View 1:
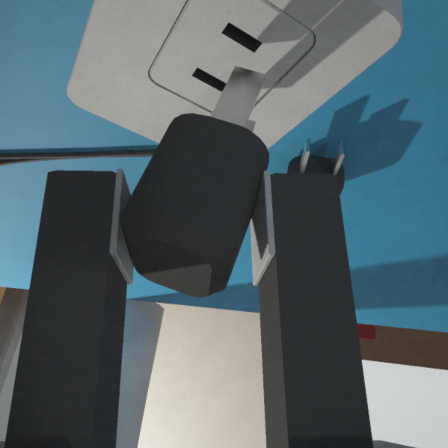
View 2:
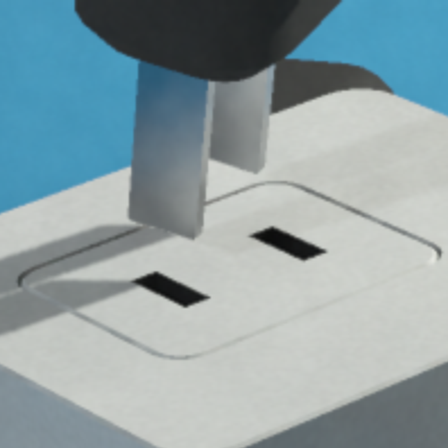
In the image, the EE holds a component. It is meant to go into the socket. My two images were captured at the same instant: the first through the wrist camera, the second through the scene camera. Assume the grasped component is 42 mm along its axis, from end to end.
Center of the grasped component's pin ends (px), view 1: (246, 97)
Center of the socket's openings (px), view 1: (224, 60)
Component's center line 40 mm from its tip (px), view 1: (175, 257)
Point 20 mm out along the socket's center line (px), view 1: (209, 139)
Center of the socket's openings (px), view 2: (229, 266)
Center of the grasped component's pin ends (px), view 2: (196, 195)
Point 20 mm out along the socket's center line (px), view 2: (212, 41)
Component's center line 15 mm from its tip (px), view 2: (209, 40)
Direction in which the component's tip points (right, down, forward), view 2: [-0.11, 0.76, 0.64]
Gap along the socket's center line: 3.4 mm
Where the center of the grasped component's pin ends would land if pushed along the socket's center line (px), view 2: (199, 232)
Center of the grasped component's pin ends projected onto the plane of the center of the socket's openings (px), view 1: (248, 84)
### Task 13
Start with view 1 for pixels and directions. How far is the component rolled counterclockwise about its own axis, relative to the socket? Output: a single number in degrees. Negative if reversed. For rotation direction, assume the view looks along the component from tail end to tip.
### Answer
27
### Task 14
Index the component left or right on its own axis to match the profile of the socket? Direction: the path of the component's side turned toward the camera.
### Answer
Right
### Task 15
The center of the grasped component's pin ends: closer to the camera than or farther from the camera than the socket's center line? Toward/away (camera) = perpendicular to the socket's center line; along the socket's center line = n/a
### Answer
Farther
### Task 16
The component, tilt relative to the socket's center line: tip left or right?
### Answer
Right
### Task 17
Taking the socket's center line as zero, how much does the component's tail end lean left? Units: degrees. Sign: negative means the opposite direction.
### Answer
11
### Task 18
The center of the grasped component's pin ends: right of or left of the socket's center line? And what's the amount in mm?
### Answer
Right, 5.6 mm
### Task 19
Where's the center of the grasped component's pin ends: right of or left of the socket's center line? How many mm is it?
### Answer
Right, 5.6 mm
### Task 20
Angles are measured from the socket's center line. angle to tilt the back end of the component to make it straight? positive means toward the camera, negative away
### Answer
-3°
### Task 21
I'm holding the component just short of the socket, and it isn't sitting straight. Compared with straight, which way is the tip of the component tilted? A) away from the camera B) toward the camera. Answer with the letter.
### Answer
A
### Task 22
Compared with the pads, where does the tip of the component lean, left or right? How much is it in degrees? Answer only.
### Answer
Right, 20°
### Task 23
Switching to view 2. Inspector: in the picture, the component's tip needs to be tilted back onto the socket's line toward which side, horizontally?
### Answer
Right
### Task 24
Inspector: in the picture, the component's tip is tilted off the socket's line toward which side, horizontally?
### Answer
Left
